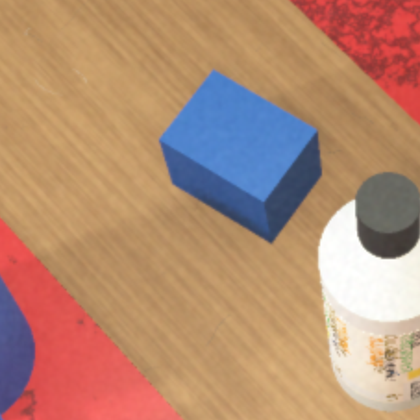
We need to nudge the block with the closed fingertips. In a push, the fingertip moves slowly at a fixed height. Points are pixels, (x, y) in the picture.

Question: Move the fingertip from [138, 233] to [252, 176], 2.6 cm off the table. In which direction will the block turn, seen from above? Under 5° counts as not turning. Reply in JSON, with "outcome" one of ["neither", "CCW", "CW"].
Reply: {"outcome": "CCW"}
